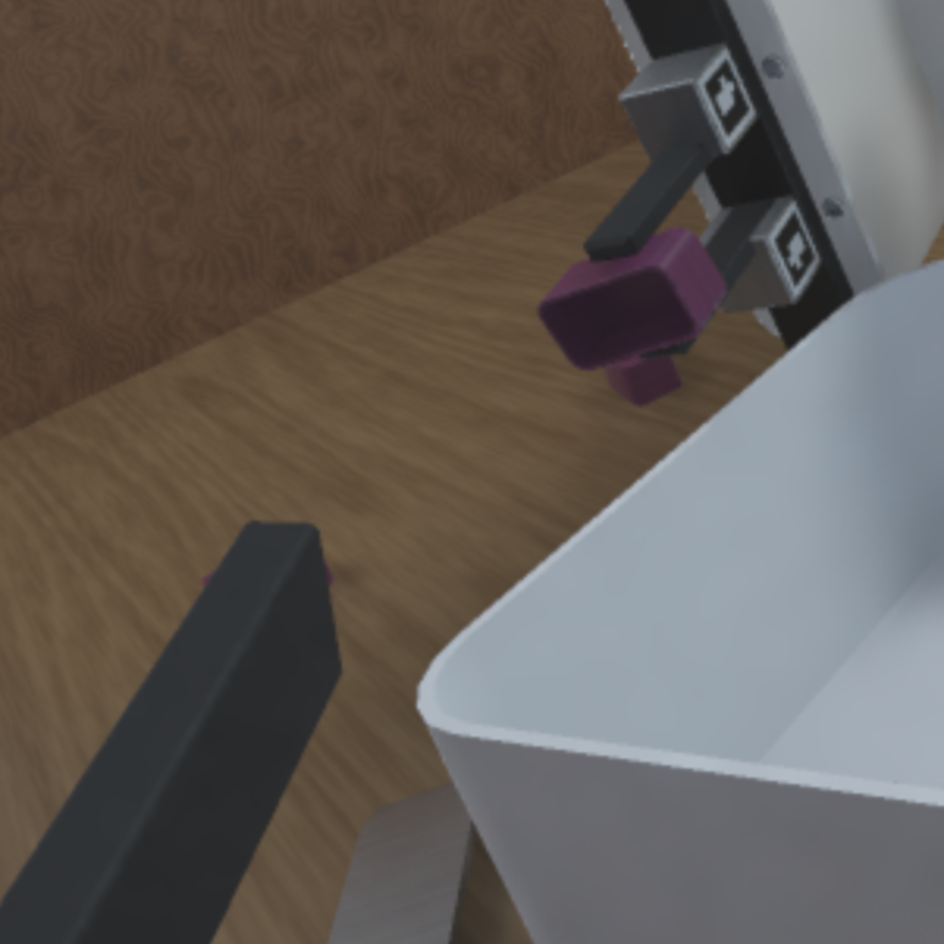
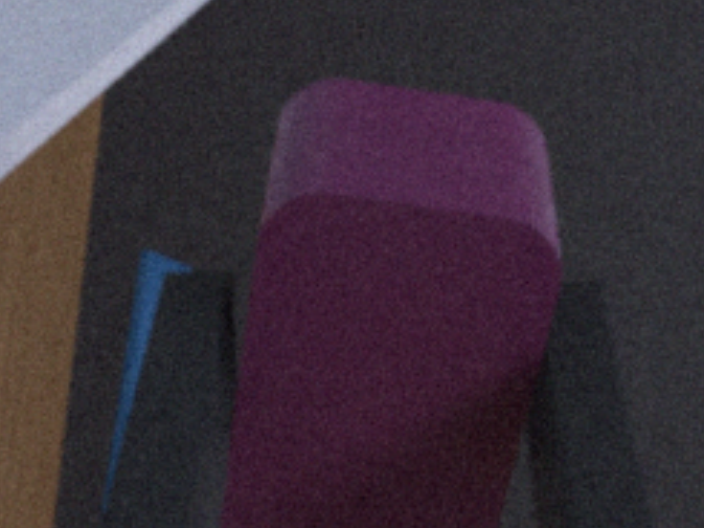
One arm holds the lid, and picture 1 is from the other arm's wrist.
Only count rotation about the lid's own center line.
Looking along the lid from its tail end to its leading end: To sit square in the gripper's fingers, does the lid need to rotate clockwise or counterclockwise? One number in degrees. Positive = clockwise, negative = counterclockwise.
-8

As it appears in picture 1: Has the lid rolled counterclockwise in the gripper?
Yes

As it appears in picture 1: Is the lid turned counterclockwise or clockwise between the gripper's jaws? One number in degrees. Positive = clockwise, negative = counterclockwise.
-8

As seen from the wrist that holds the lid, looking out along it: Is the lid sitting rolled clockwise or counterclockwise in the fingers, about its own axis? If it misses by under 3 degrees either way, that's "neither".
Clockwise
